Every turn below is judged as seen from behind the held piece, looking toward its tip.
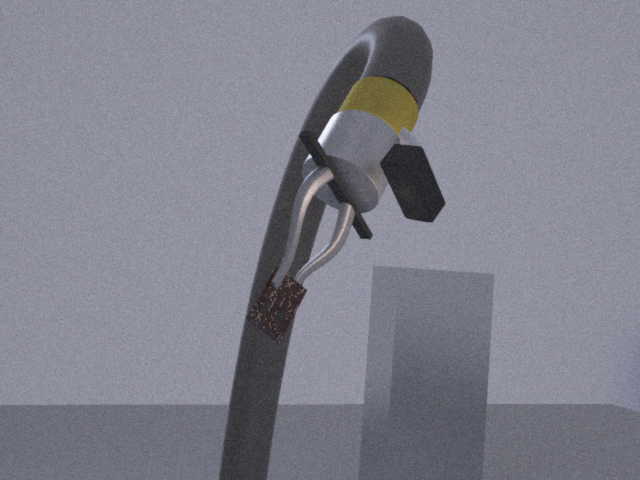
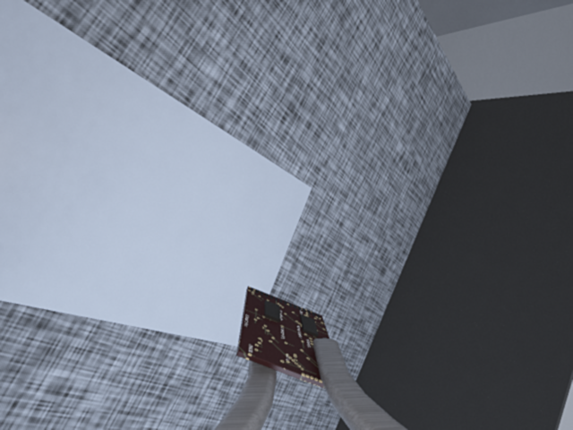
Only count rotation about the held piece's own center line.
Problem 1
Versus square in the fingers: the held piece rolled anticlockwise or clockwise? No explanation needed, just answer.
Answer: clockwise
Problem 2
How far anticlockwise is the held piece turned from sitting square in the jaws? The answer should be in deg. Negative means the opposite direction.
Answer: -24
